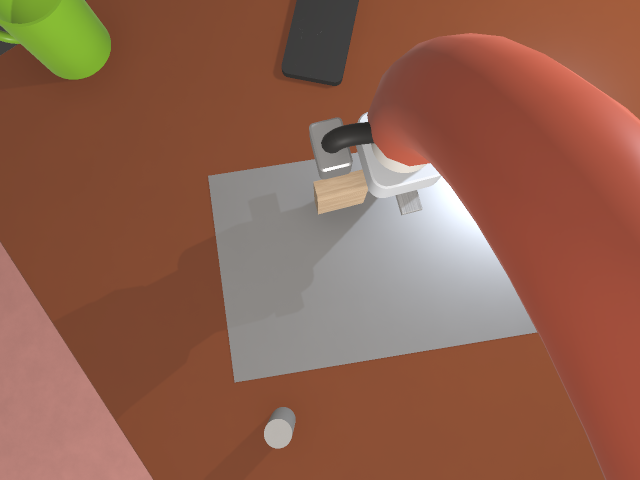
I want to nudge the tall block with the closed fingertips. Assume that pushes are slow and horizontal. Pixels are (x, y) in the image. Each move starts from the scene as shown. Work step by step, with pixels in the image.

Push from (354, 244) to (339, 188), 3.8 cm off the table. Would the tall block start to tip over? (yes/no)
Center of mass: (340, 193)
The push is 3.8 cm up, and the edge of the base is 0.8 cm past the center of mass.
Tipping takes table friction over about 0.2, and most tables have more.
Answer: yes

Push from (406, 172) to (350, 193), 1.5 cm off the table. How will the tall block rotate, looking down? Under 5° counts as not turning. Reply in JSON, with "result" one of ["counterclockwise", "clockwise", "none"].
Center of mass: (340, 193)
The line of the push goes through the center of mass.
That leaves almost no lever to turn it.
Answer: {"result": "none"}

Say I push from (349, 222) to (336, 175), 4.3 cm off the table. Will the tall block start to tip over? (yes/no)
Center of mass: (340, 193)
The push is 4.3 cm up, and the edge of the base is 0.8 cm past the center of mass.
Tipping takes table friction over about 0.2, and most tables have more.
Answer: yes
